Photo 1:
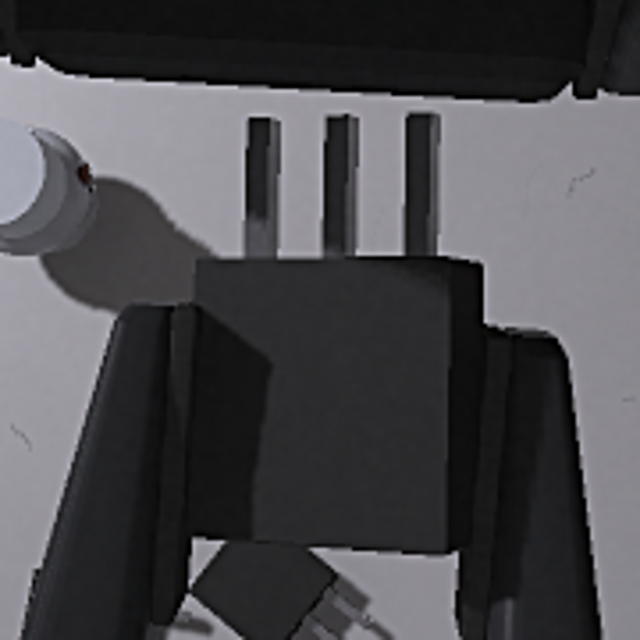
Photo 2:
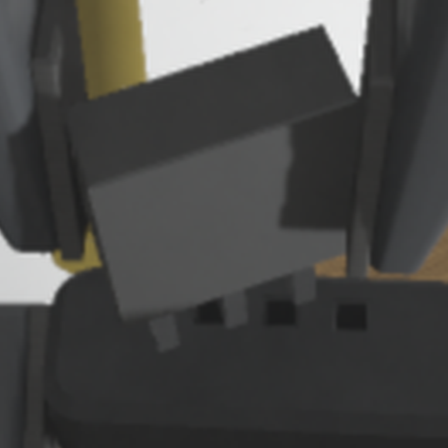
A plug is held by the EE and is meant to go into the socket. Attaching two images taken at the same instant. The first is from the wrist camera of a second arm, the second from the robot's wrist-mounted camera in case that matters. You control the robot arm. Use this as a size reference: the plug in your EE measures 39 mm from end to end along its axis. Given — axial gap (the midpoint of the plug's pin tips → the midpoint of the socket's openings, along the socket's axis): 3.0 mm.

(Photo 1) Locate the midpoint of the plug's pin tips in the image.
[342, 116]
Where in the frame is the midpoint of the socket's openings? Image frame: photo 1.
[289, 84]
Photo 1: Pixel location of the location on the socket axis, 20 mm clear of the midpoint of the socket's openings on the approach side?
[278, 296]
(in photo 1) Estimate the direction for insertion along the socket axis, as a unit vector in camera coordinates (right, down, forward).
[0.06, -1.00, -0.01]
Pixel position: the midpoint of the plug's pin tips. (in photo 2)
[234, 316]
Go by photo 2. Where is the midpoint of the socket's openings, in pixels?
[281, 311]
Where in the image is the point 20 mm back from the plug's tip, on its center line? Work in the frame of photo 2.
[222, 219]
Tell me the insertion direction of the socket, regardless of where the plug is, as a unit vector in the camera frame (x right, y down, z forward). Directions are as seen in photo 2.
[0.01, 0.44, 0.90]
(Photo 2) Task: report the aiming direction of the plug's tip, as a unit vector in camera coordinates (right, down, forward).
[0.04, 0.40, 0.92]
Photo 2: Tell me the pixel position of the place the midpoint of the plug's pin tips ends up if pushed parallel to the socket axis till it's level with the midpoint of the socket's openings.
[234, 330]
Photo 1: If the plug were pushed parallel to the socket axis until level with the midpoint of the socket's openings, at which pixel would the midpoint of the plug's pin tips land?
[344, 83]
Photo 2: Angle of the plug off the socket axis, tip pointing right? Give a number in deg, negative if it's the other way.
2
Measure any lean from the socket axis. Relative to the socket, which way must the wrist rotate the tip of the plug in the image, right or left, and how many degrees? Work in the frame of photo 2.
Left, 2 degrees
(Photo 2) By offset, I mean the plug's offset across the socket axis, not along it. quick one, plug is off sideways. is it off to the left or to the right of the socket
to the left
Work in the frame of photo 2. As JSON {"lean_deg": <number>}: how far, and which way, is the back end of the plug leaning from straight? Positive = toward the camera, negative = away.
{"lean_deg": 2}
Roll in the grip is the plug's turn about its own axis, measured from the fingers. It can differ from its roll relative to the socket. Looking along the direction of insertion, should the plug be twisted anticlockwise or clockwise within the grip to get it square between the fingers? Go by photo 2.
clockwise
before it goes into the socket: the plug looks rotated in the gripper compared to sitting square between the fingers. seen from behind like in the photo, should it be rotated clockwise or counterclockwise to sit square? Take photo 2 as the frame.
clockwise
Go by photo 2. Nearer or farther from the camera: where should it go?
farther
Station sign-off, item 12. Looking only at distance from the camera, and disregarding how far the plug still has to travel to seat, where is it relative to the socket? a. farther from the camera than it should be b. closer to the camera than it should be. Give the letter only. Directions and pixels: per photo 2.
b
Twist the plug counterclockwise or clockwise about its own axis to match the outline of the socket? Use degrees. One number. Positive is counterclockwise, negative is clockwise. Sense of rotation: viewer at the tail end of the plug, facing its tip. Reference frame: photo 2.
-23
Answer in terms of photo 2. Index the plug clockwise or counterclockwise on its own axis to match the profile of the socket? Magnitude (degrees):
23 degrees clockwise
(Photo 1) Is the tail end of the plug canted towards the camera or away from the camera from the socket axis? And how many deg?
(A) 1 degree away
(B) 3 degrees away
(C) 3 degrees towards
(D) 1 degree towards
C
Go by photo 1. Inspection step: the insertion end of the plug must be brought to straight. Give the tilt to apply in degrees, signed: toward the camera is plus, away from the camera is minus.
3°
